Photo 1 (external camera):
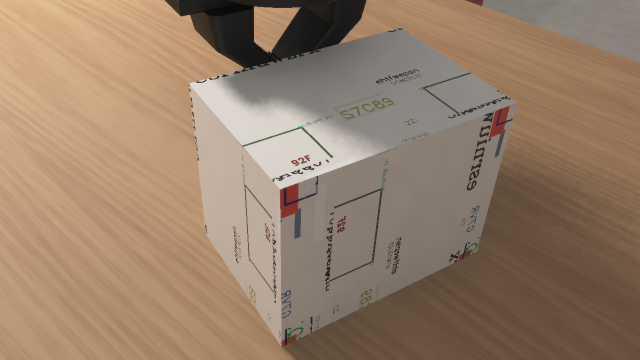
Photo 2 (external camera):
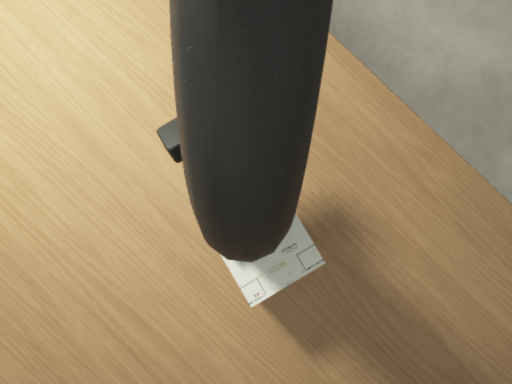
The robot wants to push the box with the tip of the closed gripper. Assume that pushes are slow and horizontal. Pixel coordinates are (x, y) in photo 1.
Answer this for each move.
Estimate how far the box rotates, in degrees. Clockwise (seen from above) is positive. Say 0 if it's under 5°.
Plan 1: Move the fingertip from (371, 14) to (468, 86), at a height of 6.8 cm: 43
